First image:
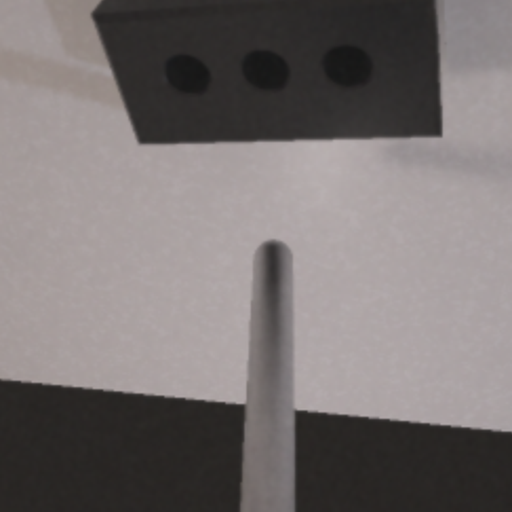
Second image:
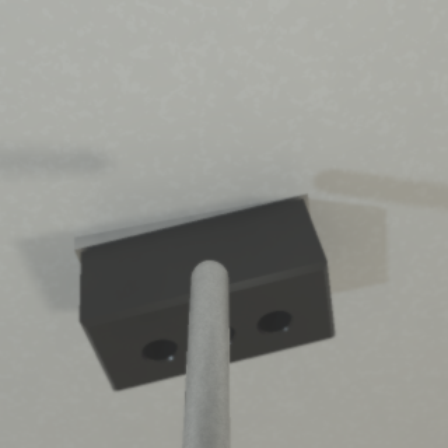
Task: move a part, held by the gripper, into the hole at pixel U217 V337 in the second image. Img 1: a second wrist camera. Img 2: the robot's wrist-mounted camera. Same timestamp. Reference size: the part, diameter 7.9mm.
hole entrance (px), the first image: [264, 72]
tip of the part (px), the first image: [273, 244]
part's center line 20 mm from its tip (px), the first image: [271, 331]
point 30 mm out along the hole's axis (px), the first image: [226, 186]
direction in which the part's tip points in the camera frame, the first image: [0.00, -0.57, 0.82]
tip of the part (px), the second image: [210, 265]
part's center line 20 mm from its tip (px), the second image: [208, 346]
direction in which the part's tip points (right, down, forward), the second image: [0.00, -0.57, 0.82]
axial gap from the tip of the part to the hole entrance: 8 mm
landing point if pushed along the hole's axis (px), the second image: [205, 237]
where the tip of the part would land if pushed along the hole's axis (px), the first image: [280, 215]
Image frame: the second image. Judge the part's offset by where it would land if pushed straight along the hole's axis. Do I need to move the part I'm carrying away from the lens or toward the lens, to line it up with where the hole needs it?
I need to move it away from the lens.
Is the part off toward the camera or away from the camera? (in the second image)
toward the camera
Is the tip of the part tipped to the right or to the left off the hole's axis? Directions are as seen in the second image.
right
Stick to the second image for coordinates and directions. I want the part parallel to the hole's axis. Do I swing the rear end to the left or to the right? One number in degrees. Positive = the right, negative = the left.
+9
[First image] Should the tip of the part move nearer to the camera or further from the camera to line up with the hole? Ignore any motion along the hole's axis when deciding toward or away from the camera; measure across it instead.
nearer
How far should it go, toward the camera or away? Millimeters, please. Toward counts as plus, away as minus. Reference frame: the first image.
+35 mm
